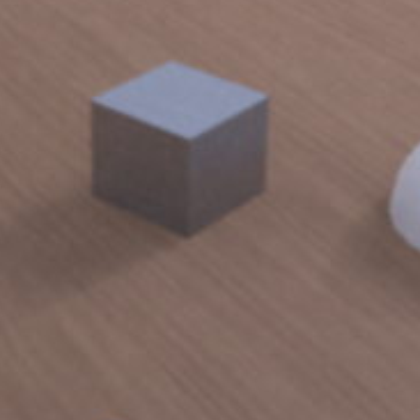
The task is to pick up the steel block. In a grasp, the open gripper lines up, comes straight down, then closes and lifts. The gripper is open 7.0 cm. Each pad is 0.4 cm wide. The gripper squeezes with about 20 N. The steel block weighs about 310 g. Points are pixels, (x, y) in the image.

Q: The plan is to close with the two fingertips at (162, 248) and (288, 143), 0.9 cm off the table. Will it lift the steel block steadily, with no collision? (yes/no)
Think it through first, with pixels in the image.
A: Way in: clear.
The fingers overlap it by 2.2 cm from their tips.
They meet a corner or a slope.
That's too steep for friction to hold.
Answer: no
